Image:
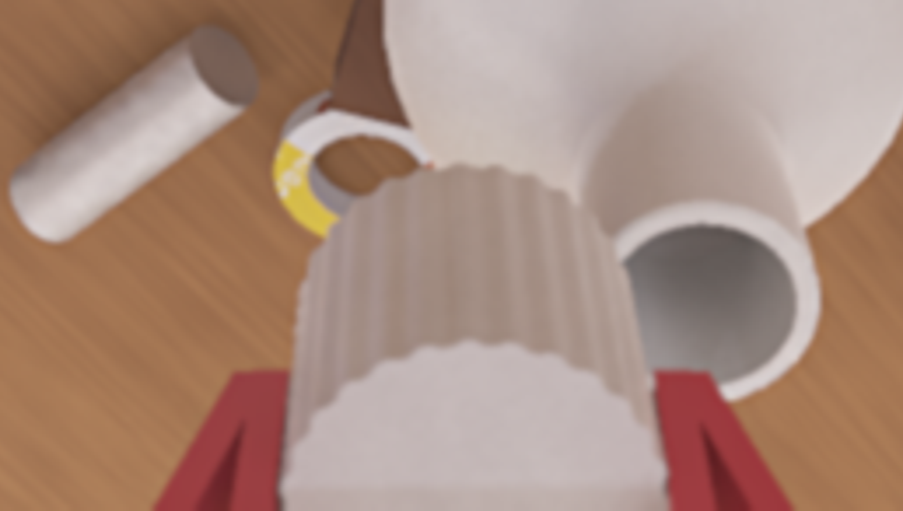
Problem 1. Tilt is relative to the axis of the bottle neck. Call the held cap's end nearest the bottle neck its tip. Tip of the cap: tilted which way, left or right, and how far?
2° to the left
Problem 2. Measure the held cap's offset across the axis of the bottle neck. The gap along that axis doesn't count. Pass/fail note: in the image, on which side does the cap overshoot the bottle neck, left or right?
Left
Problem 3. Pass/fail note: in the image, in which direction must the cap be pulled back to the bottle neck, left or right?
Right
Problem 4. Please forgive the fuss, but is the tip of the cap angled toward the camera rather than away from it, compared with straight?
No
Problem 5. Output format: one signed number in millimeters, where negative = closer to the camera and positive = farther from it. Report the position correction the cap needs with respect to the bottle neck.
7.9
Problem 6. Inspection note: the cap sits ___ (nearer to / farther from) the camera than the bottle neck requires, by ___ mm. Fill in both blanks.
Nearer to, 7.9 mm
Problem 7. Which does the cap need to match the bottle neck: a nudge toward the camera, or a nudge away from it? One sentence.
It needs a nudge away from the camera.
